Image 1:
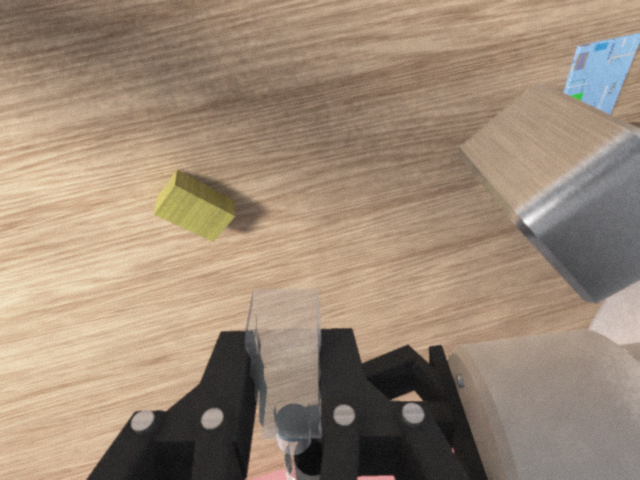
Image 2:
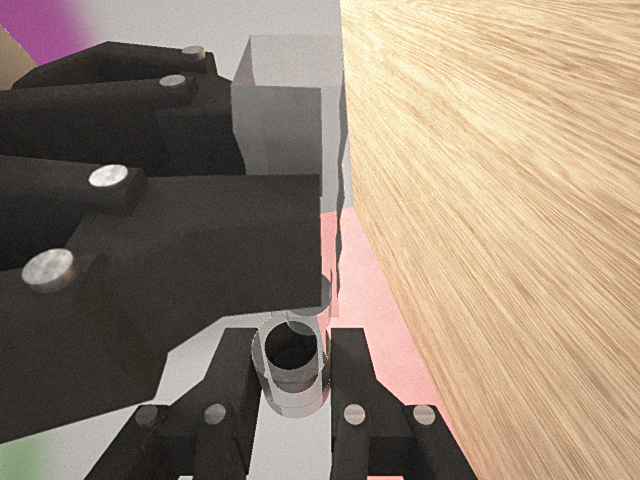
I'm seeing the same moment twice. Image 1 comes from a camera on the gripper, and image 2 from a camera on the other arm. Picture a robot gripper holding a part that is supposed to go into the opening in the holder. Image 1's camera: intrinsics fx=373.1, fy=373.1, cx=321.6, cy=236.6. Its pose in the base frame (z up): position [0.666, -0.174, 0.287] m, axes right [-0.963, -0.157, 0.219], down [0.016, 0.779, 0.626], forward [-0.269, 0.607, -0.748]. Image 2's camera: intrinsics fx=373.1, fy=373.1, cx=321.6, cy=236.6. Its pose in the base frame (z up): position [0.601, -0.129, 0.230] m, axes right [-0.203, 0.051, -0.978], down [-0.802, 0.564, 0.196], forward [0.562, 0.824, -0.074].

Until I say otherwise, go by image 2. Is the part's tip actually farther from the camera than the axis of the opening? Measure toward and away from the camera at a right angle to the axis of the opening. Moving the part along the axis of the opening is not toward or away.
yes
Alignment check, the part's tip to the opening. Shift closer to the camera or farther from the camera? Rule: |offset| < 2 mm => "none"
closer
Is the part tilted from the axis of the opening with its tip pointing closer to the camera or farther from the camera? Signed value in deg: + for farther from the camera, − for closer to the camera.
1
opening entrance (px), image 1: (313, 454)
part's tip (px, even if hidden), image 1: (294, 437)
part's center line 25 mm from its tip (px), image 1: (291, 398)
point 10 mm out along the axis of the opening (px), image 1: (312, 440)
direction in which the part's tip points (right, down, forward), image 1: [0.00, 0.81, 0.58]
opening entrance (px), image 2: (291, 344)
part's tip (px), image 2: (308, 315)
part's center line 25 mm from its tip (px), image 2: (304, 253)
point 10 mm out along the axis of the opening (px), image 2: (287, 323)
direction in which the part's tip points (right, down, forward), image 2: [0.01, 0.69, 0.73]
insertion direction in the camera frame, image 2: [0.01, 0.69, 0.72]
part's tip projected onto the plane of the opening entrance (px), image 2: (309, 321)
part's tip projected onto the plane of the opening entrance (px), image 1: (294, 441)
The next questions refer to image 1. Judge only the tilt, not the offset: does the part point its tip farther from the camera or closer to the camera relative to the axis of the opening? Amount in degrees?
0 deg
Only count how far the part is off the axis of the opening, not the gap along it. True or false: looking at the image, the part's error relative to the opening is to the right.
False
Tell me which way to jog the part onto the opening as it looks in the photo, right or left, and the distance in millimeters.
Right, 6.1 millimeters
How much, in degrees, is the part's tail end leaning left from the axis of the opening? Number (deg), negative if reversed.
-1
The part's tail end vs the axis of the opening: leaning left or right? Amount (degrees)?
1 deg right
